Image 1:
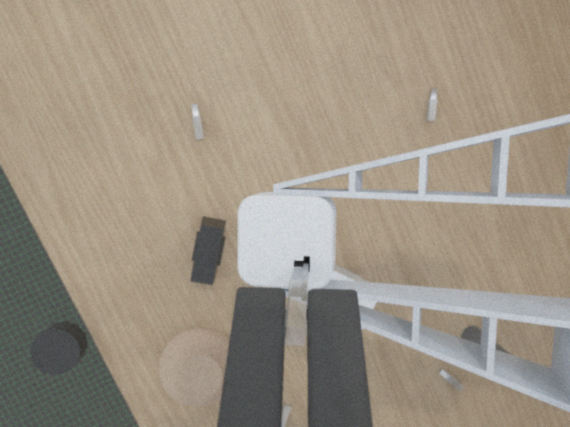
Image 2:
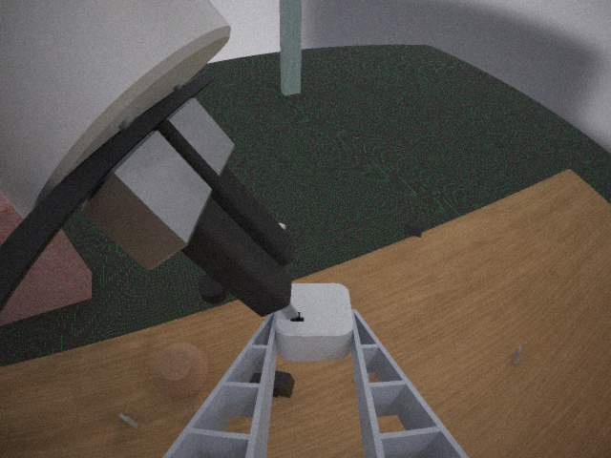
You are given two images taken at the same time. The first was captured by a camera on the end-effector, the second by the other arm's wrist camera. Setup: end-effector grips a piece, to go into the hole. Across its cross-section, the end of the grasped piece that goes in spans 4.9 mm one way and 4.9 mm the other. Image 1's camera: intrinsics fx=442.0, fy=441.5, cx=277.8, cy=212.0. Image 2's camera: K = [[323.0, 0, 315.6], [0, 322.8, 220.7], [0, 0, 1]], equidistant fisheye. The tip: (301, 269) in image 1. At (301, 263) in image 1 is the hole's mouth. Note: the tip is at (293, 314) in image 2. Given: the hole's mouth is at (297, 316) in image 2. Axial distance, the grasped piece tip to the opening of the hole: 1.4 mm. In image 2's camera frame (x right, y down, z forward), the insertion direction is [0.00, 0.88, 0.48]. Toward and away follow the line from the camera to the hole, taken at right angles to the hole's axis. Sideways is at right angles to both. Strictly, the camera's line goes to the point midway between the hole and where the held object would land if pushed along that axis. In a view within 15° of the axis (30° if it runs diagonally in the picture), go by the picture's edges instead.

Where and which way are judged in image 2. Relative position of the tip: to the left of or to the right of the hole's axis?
left

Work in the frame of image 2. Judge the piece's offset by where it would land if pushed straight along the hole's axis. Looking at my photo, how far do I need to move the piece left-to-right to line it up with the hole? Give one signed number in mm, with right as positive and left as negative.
+1.5 mm

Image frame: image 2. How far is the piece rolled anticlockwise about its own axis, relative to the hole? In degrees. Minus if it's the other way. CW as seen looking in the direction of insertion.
-1

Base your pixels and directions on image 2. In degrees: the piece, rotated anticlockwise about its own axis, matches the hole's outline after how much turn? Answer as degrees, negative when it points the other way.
1

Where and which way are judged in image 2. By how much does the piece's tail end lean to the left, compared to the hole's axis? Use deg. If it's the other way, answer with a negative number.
22

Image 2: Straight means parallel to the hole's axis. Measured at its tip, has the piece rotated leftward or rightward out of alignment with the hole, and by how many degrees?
Rightward, 22°
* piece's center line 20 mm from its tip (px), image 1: (297, 308)
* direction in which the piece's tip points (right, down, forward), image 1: [0.10, -0.47, 0.88]
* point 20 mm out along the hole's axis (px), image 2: (295, 278)
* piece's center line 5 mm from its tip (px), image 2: (288, 306)
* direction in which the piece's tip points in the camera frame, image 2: [0.36, 0.78, 0.51]
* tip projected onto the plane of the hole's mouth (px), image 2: (293, 316)
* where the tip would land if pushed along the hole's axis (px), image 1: (301, 268)

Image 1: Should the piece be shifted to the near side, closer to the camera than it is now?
Yes

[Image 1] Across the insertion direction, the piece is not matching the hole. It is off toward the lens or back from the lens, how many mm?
Back from the lens, 1.4 mm.
